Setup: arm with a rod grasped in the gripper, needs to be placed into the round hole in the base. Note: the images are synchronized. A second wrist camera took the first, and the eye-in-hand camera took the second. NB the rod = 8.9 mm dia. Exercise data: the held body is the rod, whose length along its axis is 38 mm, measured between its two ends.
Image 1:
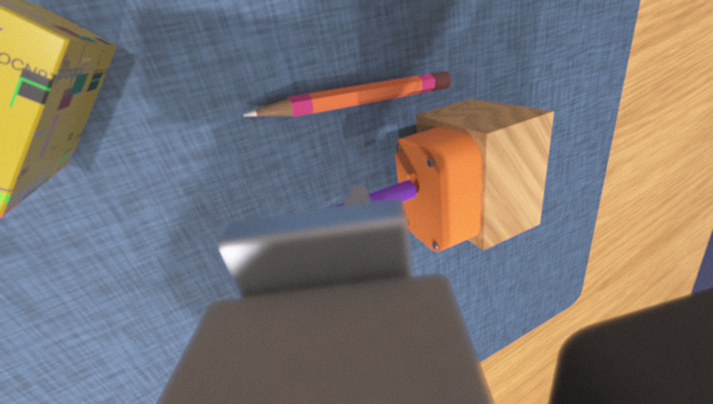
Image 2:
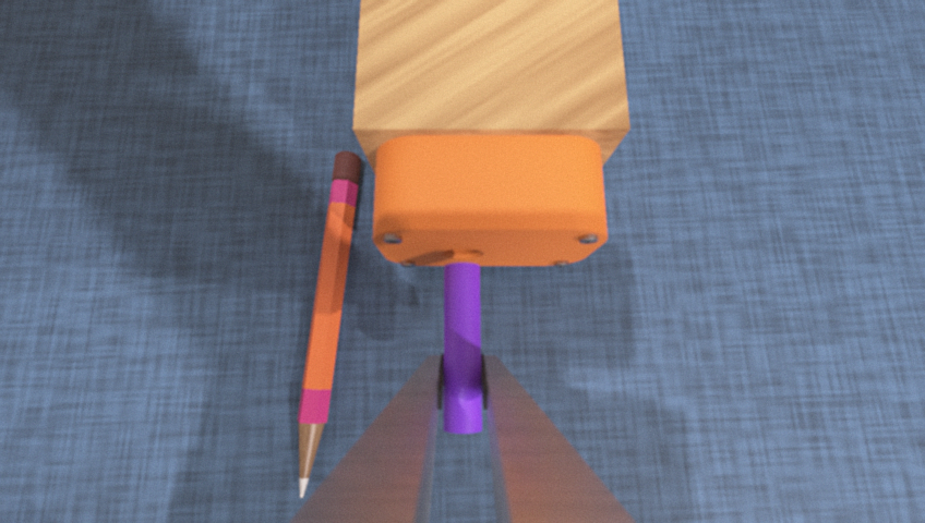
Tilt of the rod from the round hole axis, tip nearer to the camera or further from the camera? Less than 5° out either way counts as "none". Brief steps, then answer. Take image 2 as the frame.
If it were straight, the rod would be seen about 78° from end-on
It's seen about 78° from end-on
Its back end leans 78 - 78 = 0°
Final answer: none
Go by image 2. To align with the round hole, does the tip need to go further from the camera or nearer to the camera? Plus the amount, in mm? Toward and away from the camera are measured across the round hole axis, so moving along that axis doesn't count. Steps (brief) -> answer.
Image 2: tip at [461, 266], round hole at [462, 254]
Image 1: tip at [410, 188], round hole at [413, 182]
Let g be the gap along the axis, d the offset away from image 2's camera, and s the offset to the right in image 2
s ≈ -0.2 mm
In image 2 it looks 3.1 mm out along the axis: 0.97 g + 0.23 d = 3.1
In image 1 it looks 2.4 mm across the axis (down is positive): -0.49 d + 0.87 s = 2.4
Solving: g = 4.4 mm, d = -5.3 mm
Final answer: Further, 5.3 mm
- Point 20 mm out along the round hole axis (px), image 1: [377, 195]
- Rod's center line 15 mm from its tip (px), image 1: [383, 198]
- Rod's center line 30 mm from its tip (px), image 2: [462, 391]
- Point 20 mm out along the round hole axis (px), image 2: [462, 330]
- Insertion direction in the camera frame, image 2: [0.00, -0.98, 0.22]
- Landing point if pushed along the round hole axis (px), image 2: [461, 249]
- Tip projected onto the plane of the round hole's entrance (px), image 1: [418, 185]
